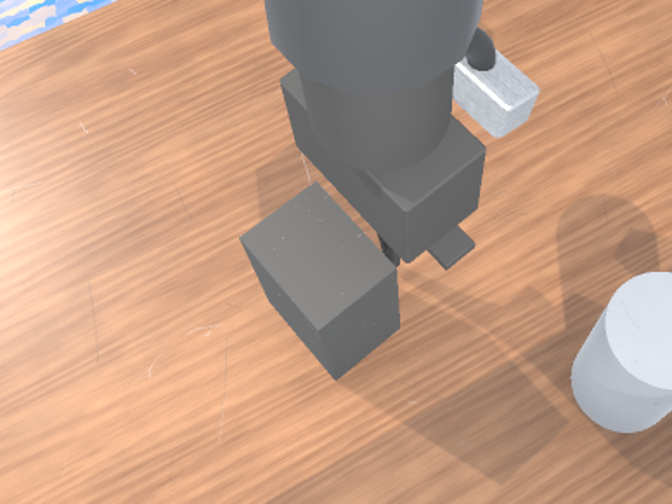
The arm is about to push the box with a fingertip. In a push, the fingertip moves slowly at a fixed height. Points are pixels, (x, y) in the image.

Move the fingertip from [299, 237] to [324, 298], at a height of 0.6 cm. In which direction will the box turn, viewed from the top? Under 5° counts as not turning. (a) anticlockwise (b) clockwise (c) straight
c
